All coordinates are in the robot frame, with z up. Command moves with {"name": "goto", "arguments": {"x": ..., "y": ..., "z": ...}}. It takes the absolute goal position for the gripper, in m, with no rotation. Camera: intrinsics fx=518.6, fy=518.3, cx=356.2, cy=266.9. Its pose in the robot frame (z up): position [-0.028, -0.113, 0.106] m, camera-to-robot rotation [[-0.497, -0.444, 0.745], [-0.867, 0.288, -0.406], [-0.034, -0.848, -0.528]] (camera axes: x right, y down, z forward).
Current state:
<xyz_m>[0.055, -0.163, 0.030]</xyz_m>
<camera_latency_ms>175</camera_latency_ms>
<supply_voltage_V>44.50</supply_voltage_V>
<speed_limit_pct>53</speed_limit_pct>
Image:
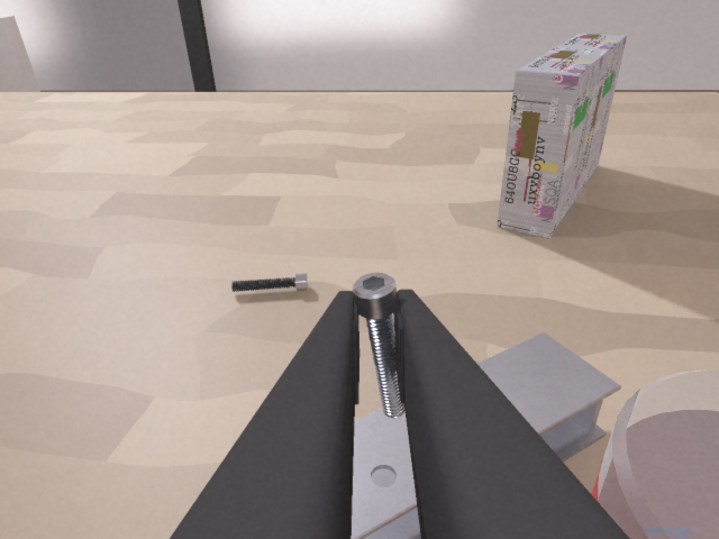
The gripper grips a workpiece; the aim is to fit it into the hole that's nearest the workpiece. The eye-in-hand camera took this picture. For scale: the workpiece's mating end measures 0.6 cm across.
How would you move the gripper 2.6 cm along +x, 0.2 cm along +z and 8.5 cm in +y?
{"name": "goto", "arguments": {"x": 0.081, "y": -0.078, "z": 0.032}}
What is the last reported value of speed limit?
53%
